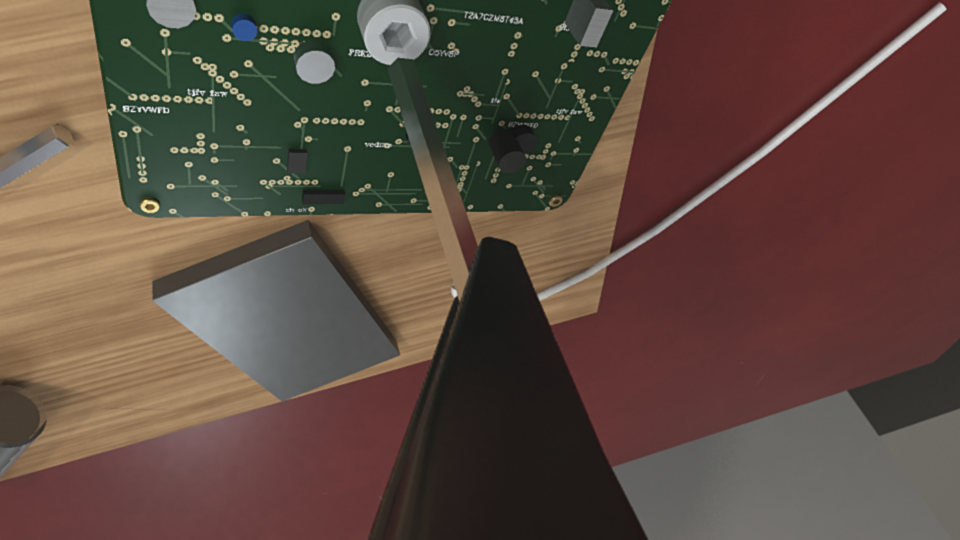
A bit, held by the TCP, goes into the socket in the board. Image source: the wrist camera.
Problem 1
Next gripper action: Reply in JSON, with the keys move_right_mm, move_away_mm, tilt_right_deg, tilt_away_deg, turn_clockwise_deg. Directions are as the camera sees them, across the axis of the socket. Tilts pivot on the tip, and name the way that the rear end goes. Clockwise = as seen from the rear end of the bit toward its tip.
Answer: {"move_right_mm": 1.5, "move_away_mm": 0.7, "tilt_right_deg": 2, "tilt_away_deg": -3, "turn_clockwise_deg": -2}
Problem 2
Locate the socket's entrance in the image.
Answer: (398, 37)
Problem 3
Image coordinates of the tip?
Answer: (401, 68)
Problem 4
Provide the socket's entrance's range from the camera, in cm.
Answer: 13.2 cm
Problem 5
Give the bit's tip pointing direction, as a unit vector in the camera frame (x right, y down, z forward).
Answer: [-0.27, -0.80, 0.53]
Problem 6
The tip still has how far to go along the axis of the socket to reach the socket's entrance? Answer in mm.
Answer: 10.1 mm
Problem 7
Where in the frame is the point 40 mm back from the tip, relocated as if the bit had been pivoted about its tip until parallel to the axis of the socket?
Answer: (464, 231)
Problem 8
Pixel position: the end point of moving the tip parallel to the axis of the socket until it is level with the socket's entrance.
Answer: (389, 36)
